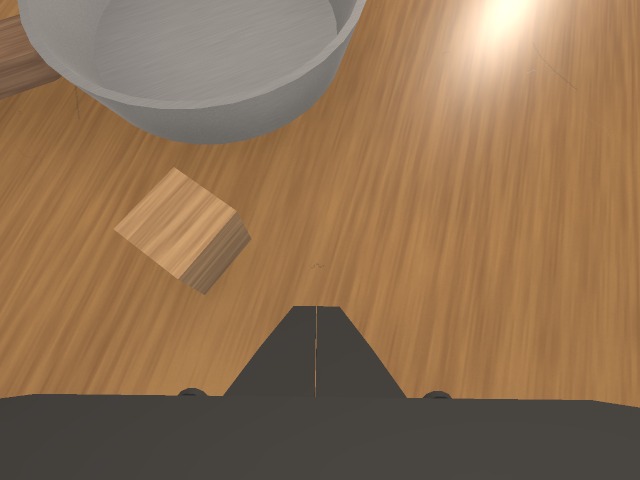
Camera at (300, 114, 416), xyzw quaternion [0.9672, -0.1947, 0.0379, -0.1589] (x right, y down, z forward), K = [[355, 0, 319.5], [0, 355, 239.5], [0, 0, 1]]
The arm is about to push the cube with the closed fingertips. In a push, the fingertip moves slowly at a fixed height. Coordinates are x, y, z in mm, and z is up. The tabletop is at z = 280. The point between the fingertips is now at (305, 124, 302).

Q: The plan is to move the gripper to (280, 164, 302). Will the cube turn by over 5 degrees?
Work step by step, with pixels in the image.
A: The push goes from (316, 324) to (203, 241).
In the image, it goes mostly left.
The center of mass is at (190, 234). Projected to the push's height, it's at (182, 226).
The push's line passes through the center of mass.
Pushing left, through the center of mass, slides it with almost no turn.
Answer: No

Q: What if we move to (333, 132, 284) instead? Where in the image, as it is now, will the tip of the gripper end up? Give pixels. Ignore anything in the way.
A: (377, 279)

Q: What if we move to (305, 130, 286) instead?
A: (310, 313)
